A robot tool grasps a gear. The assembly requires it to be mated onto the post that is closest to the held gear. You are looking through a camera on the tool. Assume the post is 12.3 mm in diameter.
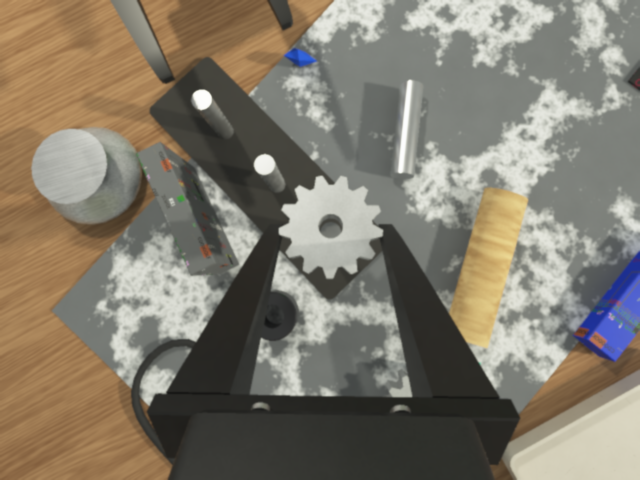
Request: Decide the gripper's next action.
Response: It's lined up and straight, so guide it straight on.

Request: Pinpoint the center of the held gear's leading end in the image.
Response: [330, 229]

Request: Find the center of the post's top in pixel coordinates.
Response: [330, 232]

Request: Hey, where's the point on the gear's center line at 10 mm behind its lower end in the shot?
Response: [330, 227]

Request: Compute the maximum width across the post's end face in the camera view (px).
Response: 21 px

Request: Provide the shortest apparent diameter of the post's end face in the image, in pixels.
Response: 20 px

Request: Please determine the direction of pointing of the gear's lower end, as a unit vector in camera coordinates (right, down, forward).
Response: [0.03, 0.09, 1.00]

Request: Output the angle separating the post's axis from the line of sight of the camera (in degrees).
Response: 6°

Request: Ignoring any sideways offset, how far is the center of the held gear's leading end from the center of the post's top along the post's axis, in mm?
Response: Hard to tell when looking along the axis: about 10 to 31 mm. A look from the side would settle it.

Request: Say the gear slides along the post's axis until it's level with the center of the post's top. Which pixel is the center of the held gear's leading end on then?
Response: [330, 232]

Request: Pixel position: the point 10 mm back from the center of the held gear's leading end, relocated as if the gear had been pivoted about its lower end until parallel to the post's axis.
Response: [330, 227]
